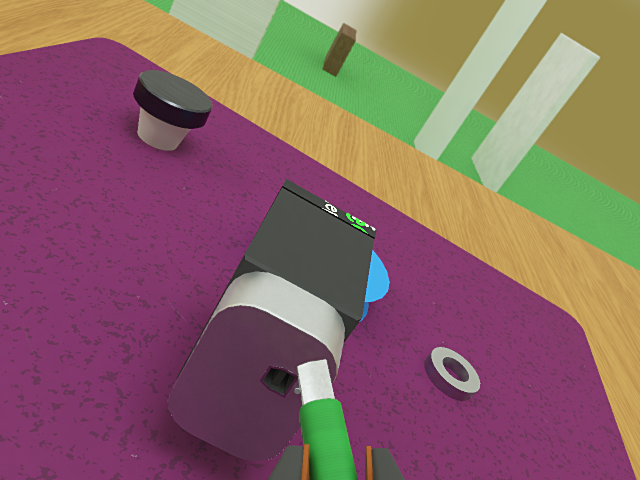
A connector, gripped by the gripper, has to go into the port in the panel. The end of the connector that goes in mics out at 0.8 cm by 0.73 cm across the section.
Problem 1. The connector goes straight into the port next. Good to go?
No. Tilt the connector's back end 22 deg left and 13 deg toward the camera, pivoting on its tip. Twist it 28 deg clockwise, as seen from its back end. Move the connector 8.0 mm left and 19.8 mm away from the camera. Then slide it straight in.
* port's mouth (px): (278, 380)
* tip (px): (311, 369)
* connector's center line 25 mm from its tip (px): (329, 463)
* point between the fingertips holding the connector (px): (337, 470)
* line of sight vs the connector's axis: 58 deg
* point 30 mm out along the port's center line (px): (252, 459)
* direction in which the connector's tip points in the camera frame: [-0.17, -0.69, 0.70]
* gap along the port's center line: 14.5 mm
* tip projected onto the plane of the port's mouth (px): (320, 336)
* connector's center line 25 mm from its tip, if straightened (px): (293, 443)
